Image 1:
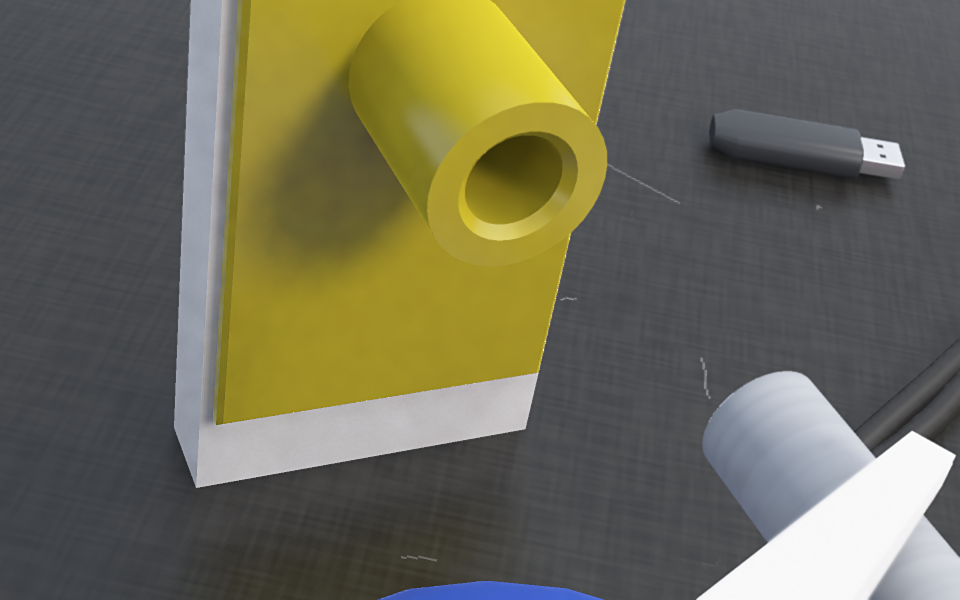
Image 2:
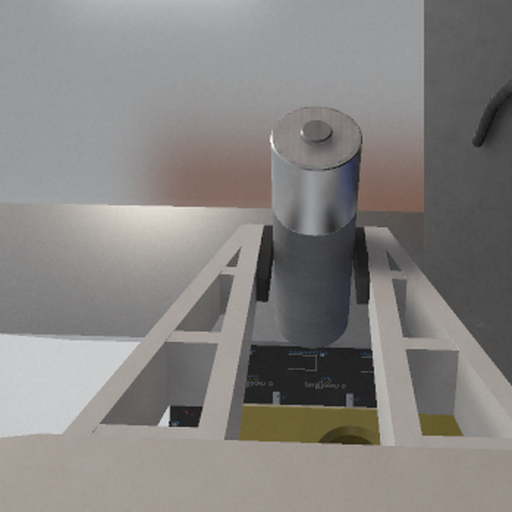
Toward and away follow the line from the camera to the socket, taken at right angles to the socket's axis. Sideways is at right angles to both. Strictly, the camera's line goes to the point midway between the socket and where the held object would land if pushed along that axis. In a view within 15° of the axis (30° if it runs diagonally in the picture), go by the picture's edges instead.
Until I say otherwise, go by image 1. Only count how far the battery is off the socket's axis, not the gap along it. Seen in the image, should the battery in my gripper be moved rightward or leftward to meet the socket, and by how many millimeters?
Leftward, 6.6 mm

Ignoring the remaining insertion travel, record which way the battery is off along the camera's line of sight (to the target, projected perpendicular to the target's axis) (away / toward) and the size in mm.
Toward, 8.1 mm

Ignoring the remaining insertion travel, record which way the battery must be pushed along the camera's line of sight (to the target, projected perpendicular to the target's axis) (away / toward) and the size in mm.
Away, 8.1 mm

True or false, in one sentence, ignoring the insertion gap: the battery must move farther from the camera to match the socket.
True, it must move farther from the camera.
